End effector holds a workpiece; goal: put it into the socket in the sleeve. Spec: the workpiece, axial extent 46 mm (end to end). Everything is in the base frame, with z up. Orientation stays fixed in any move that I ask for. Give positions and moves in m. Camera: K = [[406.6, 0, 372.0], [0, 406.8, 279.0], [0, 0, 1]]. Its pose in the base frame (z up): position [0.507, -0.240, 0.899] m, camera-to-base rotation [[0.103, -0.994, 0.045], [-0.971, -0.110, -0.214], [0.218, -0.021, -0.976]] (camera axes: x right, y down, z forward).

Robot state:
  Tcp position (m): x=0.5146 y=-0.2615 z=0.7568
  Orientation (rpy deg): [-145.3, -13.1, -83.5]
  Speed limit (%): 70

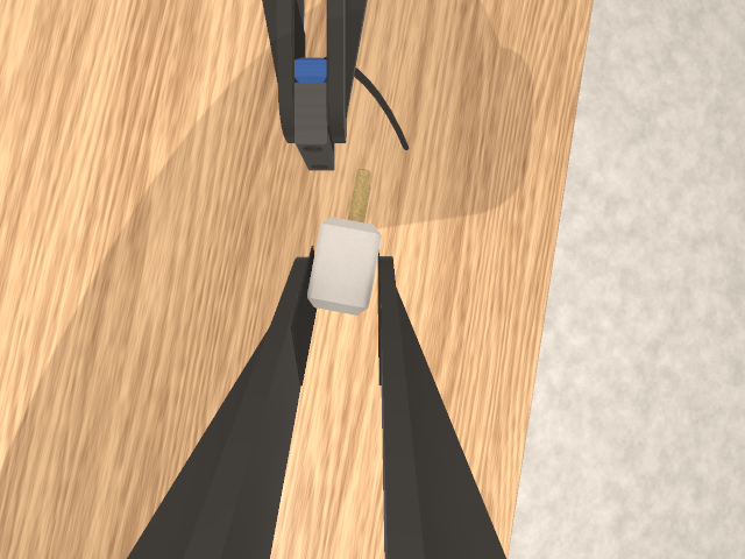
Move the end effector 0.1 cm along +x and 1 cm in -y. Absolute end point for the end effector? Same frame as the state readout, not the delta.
x=0.5156 y=-0.2715 z=0.7568
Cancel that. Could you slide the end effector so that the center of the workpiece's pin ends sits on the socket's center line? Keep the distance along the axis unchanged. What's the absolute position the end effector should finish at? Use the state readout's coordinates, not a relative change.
x=0.5127 y=-0.2450 z=0.7570
